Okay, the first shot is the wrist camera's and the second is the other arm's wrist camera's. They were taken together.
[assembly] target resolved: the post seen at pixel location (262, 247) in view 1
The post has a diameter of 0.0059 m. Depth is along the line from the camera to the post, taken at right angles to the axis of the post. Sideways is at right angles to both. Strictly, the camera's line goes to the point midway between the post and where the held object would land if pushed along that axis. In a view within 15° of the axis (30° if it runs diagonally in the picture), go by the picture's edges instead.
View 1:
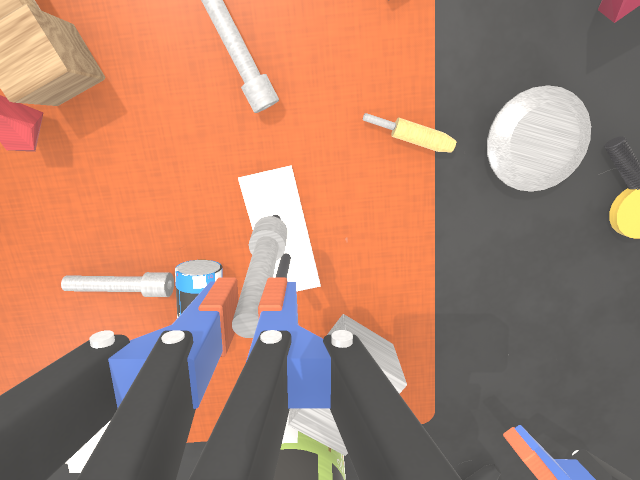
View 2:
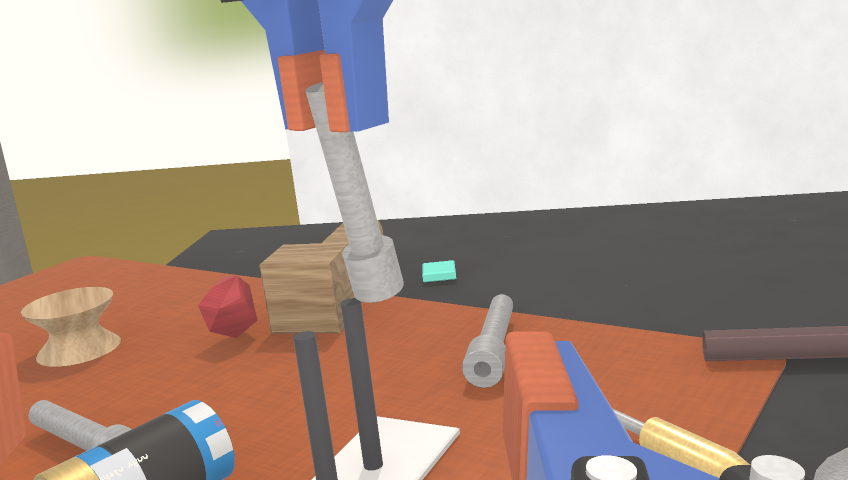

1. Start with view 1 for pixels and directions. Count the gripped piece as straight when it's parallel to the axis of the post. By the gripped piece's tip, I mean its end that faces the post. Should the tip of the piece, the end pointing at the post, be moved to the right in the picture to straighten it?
Yes

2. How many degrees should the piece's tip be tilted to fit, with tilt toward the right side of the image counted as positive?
5°

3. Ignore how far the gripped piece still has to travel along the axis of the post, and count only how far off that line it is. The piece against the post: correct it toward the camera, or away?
away

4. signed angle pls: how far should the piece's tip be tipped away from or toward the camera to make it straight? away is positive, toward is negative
+10°

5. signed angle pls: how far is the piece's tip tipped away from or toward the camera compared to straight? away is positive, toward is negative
-10°
